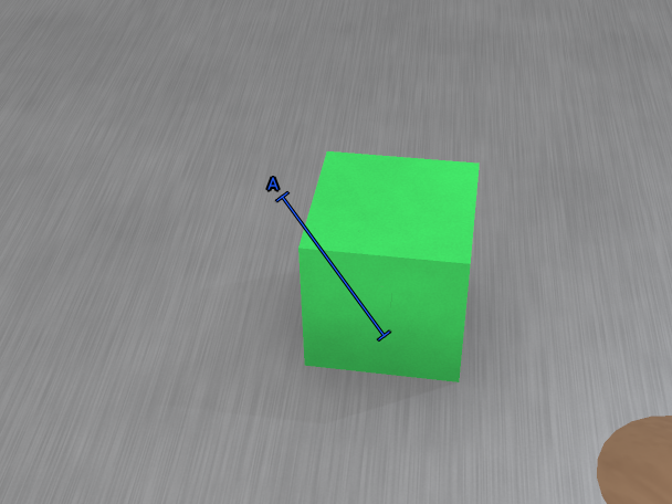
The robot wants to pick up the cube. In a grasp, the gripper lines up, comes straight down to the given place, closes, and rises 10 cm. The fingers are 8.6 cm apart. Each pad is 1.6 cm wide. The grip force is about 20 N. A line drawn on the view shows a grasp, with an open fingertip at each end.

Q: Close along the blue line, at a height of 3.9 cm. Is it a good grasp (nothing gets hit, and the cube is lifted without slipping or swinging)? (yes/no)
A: no
